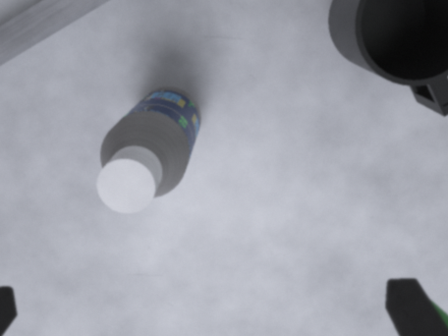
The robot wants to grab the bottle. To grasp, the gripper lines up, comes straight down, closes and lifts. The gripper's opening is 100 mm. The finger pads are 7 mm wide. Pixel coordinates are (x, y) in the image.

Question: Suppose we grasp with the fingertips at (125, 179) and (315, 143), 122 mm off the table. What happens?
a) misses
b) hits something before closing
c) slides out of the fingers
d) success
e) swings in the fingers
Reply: b
